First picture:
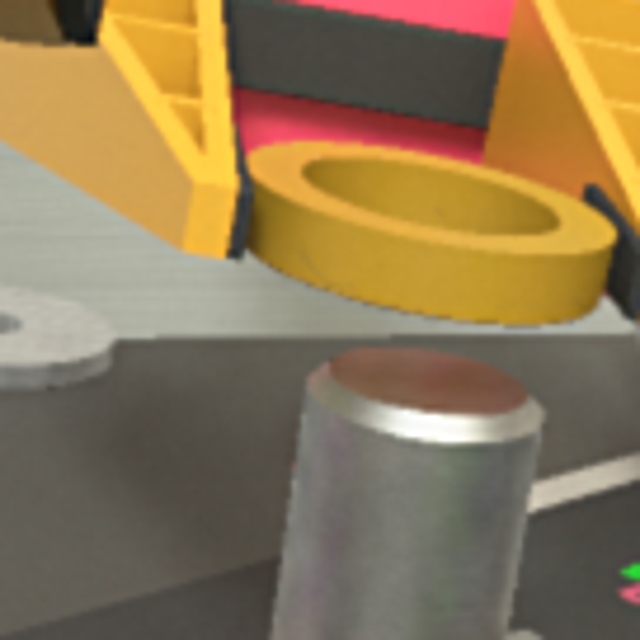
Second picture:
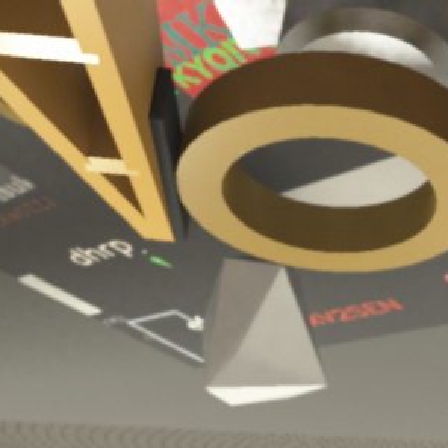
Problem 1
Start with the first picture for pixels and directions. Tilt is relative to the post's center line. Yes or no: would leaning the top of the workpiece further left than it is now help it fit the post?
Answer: yes
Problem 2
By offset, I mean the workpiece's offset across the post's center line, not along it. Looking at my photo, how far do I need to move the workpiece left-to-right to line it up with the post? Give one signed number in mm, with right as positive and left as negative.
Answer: +3.0 mm
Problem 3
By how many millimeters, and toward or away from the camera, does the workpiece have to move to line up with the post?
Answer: 1.3 mm toward the camera.
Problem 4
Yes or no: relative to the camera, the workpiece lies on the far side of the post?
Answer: Yes
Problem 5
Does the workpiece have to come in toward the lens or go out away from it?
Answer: in
